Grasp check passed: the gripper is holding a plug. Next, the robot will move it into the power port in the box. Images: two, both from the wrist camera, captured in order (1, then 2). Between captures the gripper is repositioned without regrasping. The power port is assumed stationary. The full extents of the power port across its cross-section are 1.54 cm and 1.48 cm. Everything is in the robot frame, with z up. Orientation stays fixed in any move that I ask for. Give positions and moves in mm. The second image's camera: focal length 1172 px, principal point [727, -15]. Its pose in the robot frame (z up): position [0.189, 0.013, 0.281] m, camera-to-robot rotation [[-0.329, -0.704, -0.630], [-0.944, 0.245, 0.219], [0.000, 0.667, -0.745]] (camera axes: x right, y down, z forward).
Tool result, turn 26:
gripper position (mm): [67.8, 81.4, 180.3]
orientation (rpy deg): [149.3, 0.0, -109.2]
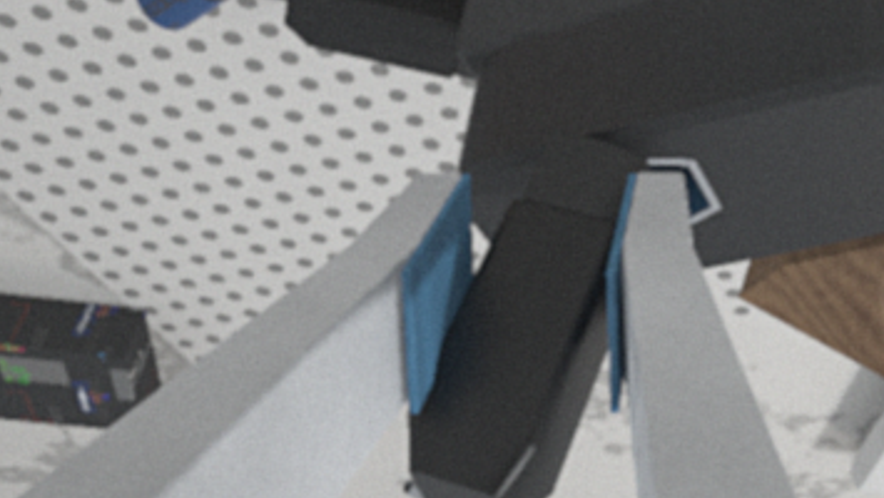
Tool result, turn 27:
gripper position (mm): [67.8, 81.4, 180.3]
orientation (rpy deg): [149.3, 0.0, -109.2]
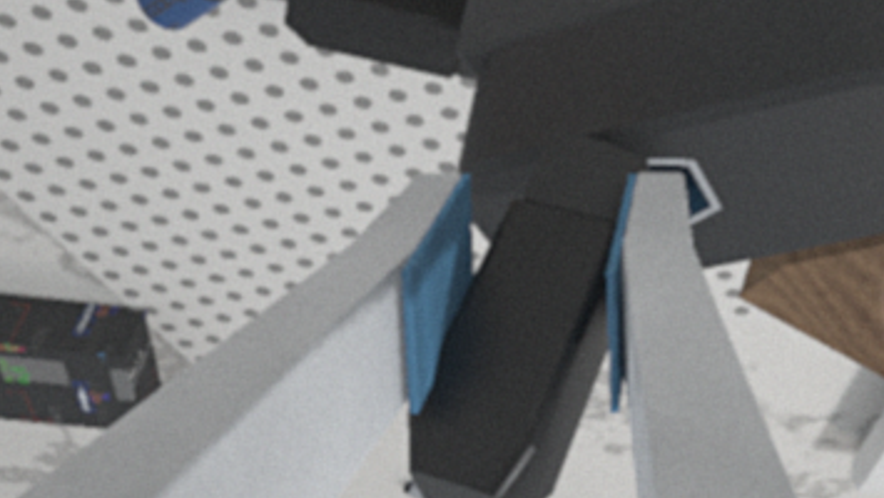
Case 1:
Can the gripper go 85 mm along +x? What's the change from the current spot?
[85.0, 0.0, 0.0]

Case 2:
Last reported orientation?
[149.3, 0.0, -109.2]
